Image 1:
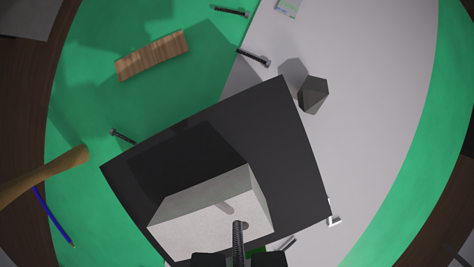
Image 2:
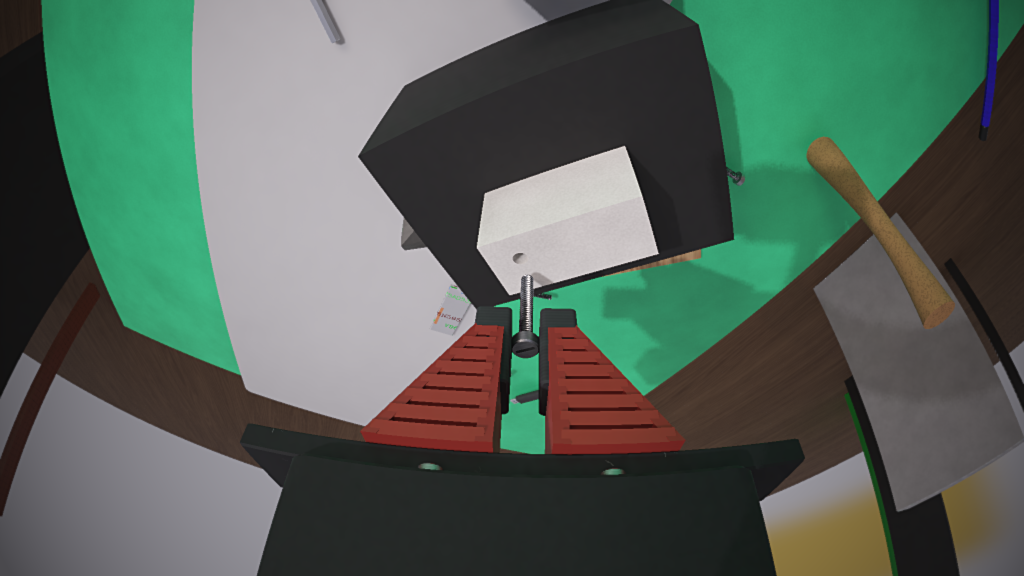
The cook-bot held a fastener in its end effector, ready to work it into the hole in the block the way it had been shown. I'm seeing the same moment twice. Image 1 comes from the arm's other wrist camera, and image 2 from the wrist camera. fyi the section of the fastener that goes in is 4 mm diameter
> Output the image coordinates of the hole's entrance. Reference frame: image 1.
(243, 225)
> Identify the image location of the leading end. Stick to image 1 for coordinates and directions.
(237, 223)
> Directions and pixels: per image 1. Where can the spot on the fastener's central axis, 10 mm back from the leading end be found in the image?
(237, 242)
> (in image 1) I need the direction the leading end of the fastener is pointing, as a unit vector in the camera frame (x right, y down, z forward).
[-0.03, -0.33, 0.94]
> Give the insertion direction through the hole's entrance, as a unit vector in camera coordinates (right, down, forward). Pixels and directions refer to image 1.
[-0.03, -0.20, 0.98]
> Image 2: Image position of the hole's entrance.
(520, 258)
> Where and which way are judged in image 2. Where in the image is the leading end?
(527, 278)
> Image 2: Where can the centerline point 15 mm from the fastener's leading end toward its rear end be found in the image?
(526, 311)
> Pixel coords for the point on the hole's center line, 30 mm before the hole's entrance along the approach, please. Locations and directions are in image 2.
(517, 336)
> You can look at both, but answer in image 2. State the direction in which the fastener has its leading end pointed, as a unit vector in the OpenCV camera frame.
[0.03, -0.64, 0.77]
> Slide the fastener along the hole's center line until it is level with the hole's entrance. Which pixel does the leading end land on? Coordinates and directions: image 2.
(527, 269)
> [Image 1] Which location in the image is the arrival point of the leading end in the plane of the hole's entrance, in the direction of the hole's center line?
(237, 216)
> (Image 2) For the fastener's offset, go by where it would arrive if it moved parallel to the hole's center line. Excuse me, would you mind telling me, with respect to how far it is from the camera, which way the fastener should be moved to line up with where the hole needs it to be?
Nearer the camera
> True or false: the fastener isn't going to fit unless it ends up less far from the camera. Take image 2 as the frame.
True
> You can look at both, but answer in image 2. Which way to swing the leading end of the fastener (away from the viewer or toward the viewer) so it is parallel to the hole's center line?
toward
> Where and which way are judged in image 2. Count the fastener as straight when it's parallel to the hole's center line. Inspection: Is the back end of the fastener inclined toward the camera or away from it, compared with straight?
The back end is inclined 8° toward the camera.
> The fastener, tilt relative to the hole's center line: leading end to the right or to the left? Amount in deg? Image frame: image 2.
0°
